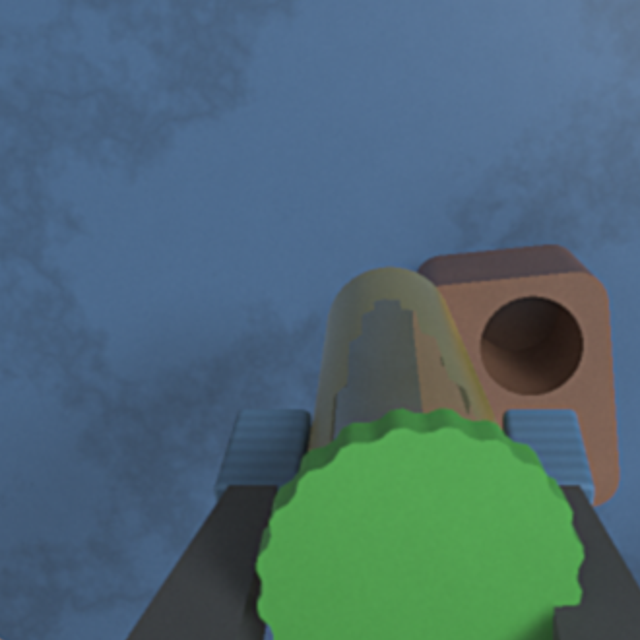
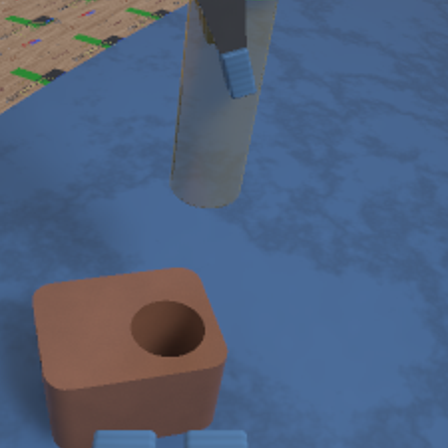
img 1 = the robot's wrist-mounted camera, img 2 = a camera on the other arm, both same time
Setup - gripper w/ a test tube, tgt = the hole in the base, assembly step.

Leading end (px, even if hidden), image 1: [388, 326]
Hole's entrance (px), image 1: [531, 346]
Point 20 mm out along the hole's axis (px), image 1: [541, 369]
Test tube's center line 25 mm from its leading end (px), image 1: [393, 361]
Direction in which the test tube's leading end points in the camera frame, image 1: [-0.09, -0.19, 0.98]
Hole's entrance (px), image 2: [167, 327]
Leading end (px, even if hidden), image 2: [205, 185]
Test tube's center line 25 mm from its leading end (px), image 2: [212, 137]
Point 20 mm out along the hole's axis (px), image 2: [171, 293]
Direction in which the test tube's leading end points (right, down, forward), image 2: [-0.09, 0.62, 0.78]
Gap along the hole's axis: 41.1 mm
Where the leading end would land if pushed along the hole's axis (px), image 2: [195, 259]
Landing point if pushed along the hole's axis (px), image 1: [395, 286]
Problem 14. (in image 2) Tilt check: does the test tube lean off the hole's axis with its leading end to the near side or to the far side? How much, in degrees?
5° to the far side
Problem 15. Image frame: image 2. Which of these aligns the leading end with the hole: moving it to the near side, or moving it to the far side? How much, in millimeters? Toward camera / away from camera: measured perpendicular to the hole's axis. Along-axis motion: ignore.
42.3 mm to the near side
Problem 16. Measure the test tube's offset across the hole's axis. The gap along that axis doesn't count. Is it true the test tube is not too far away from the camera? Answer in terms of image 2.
No
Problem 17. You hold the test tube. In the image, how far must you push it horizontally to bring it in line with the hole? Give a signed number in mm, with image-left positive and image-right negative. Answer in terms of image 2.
+8.1 mm
